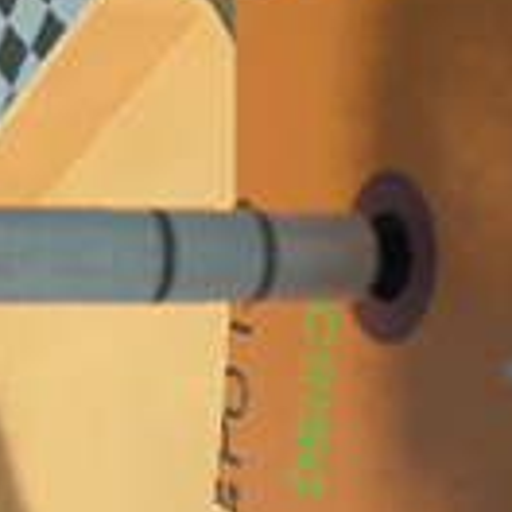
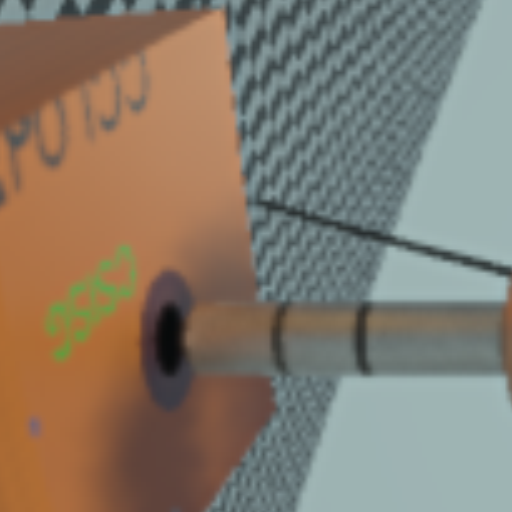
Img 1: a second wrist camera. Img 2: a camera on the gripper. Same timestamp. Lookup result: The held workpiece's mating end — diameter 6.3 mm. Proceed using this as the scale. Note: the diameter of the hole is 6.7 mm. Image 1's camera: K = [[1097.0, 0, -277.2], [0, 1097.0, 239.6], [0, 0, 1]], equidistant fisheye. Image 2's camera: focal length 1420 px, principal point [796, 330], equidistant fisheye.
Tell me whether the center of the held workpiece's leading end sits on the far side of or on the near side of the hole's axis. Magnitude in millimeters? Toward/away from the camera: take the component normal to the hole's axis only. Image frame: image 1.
0.1 mm to the far side
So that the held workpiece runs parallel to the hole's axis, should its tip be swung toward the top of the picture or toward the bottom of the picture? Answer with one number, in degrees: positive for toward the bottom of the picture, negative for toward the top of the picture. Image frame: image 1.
0
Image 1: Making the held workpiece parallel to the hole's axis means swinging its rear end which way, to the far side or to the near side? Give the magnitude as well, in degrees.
0°
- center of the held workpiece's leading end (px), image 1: [361, 256]
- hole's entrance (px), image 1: [386, 257]
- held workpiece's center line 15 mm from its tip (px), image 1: [177, 255]
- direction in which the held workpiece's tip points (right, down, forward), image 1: [1.00, 0.01, 0.01]
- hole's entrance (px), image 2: [169, 339]
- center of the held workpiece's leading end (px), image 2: [191, 338]
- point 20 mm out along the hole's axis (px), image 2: [380, 340]
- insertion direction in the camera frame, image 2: [-1.00, 0.00, -0.01]
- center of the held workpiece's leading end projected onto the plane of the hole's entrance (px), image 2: [169, 338]
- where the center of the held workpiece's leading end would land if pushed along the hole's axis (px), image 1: [385, 256]
